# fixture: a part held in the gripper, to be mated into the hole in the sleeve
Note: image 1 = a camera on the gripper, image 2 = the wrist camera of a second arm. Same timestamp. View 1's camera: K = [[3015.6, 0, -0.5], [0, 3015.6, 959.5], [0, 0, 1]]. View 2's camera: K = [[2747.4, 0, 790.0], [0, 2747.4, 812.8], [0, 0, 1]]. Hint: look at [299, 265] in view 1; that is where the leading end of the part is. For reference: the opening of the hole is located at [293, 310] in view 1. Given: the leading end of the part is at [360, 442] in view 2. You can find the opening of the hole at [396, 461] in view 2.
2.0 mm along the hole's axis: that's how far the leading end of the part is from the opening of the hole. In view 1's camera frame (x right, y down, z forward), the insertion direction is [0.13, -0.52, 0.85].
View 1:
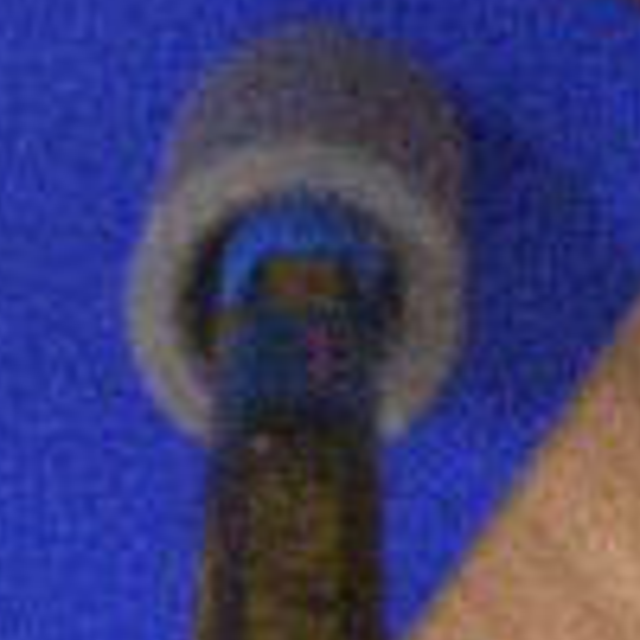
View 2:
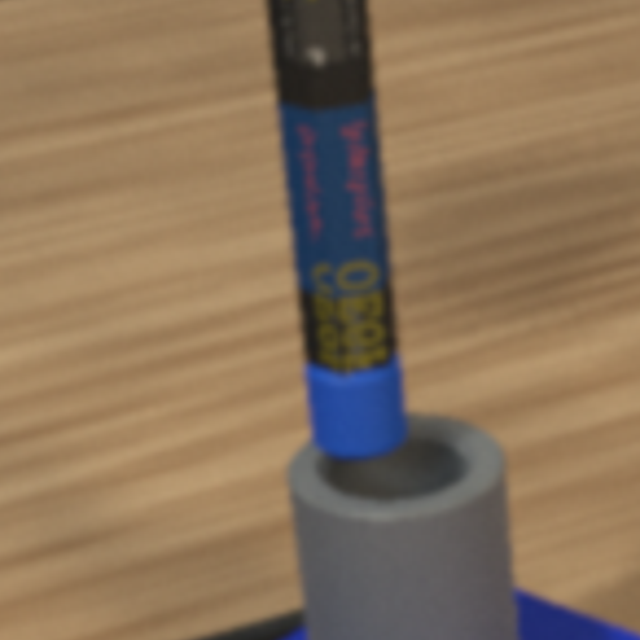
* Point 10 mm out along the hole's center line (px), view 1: [287, 358]
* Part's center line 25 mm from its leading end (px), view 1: [295, 389]
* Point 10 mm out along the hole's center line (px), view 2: [388, 382]
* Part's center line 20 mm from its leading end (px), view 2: [344, 277]
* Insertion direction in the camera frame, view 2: [0.00, 0.81, 0.58]
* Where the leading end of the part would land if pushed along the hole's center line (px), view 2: [362, 458]
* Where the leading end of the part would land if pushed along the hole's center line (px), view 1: [300, 257]
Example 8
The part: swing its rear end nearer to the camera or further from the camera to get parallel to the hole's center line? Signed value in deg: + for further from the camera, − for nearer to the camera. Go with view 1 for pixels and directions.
0
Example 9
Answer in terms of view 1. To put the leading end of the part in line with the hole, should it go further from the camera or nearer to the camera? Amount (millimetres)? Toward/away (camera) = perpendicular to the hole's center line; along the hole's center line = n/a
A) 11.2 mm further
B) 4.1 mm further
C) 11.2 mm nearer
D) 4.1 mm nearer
B
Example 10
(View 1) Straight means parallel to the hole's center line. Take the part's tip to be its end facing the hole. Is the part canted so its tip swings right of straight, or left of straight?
Left
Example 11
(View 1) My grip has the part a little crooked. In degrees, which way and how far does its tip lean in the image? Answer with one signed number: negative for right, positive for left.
2°
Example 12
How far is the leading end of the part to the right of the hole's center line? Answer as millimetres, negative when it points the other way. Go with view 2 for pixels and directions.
-3.8
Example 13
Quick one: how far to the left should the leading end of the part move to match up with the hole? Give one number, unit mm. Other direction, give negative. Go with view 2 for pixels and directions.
-3.8
